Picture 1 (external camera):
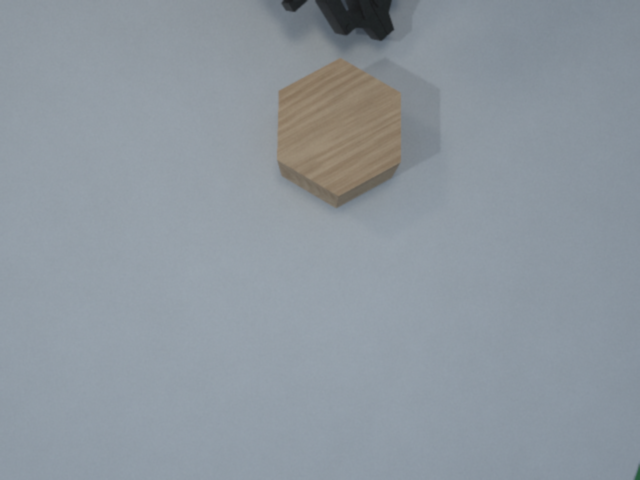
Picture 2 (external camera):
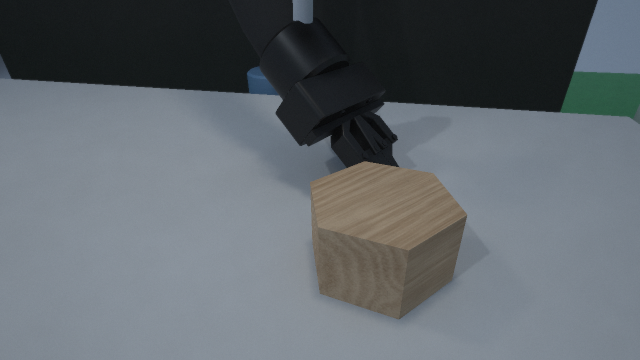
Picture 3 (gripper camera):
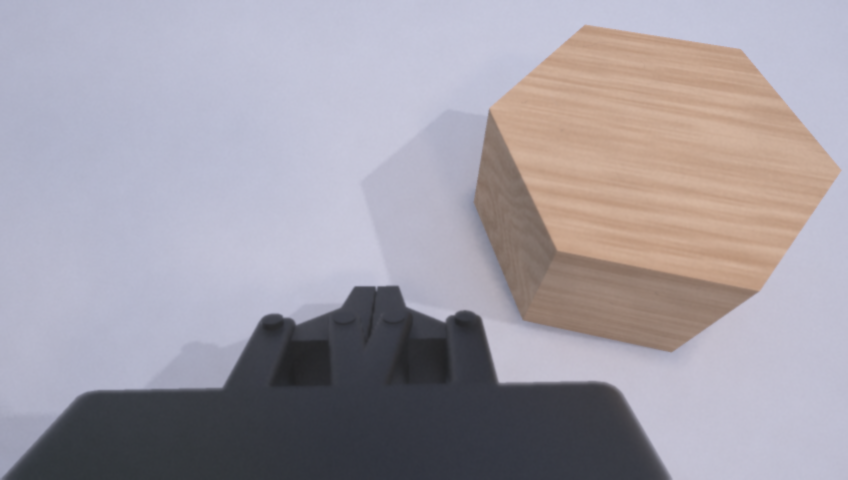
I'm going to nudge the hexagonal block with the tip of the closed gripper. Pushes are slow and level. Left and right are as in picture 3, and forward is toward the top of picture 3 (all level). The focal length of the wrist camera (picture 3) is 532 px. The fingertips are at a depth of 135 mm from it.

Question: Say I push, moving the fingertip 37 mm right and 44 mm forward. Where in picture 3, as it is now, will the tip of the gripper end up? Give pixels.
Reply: (509, 167)

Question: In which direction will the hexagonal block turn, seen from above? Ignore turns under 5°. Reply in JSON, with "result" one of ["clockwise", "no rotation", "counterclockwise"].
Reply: {"result": "clockwise"}
